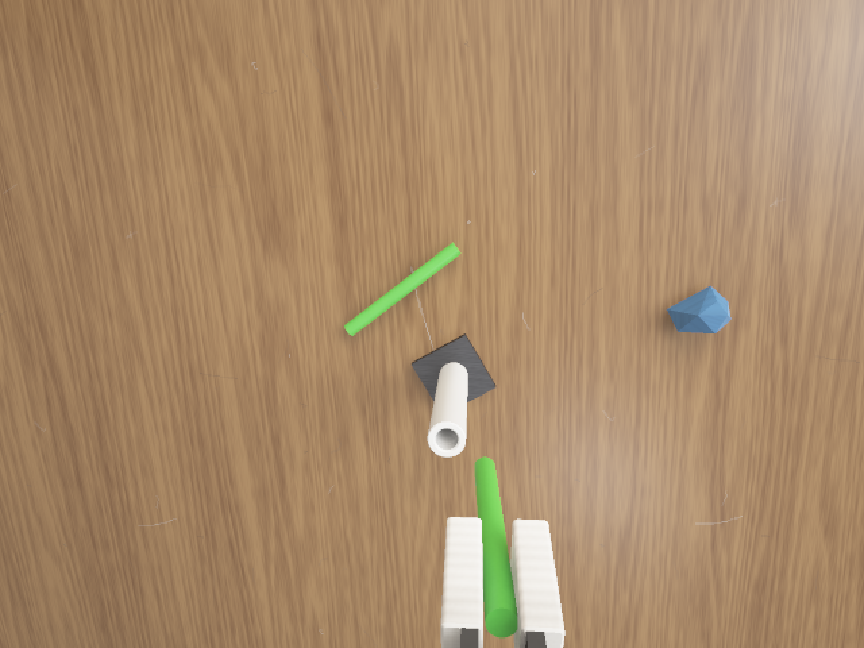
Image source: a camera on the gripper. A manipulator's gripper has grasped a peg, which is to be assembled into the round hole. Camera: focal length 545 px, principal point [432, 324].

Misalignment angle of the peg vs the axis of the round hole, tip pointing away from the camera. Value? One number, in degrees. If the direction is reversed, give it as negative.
2
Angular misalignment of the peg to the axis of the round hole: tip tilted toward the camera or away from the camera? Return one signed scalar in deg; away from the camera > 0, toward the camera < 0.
2
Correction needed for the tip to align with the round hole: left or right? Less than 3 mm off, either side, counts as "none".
left
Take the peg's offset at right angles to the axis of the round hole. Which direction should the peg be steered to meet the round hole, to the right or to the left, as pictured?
It should be steered to the left.
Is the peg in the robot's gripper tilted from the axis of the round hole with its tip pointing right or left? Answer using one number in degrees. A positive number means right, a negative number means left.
-2
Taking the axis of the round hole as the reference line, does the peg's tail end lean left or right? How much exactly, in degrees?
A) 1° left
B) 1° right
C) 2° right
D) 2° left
C
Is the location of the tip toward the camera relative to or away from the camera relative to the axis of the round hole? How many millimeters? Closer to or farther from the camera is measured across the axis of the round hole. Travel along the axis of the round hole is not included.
5 mm toward
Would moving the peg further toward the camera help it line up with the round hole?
No
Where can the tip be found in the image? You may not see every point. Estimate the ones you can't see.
[484, 466]
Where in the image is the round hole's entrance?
[446, 440]
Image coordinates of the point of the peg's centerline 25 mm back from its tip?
[489, 511]
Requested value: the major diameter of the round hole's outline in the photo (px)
23
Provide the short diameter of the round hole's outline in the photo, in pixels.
21
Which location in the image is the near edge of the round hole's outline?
[446, 429]
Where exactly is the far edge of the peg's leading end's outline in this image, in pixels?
[484, 476]
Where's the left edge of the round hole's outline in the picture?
[435, 439]
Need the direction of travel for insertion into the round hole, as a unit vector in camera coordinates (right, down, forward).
[0.07, -0.23, 0.97]
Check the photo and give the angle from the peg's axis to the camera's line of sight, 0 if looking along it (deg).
26
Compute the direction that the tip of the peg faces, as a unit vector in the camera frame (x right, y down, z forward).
[0.04, -0.20, 0.98]
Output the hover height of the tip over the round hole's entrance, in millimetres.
26
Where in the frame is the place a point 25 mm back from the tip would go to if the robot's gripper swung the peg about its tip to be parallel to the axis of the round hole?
[486, 514]
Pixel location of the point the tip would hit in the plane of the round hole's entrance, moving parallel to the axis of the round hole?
[483, 429]
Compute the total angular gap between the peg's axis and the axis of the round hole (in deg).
3
